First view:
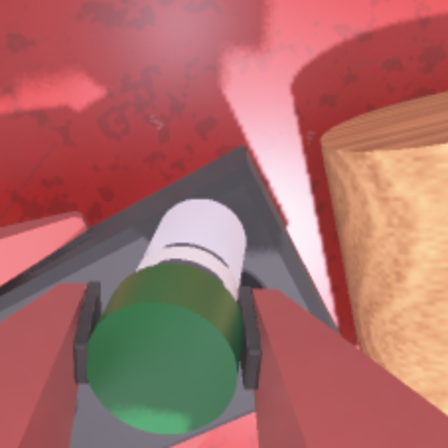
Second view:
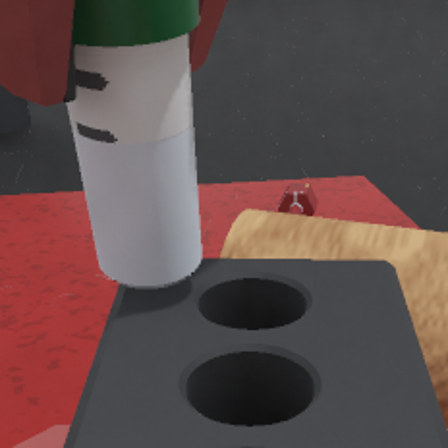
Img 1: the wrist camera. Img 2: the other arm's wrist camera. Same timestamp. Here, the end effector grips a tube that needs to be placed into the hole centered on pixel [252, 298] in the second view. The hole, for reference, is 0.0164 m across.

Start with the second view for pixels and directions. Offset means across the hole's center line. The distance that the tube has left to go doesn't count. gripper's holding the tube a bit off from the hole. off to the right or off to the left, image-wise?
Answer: to the left
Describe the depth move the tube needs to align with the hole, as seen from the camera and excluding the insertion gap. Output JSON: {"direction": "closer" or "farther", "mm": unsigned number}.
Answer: {"direction": "closer", "mm": 4.8}
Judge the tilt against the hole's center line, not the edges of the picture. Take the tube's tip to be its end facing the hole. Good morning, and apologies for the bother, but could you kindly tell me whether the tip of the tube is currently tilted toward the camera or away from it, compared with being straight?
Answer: Away
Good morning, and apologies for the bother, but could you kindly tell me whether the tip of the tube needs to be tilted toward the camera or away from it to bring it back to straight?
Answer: Toward
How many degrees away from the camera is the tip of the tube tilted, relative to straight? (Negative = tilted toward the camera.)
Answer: 6.4°
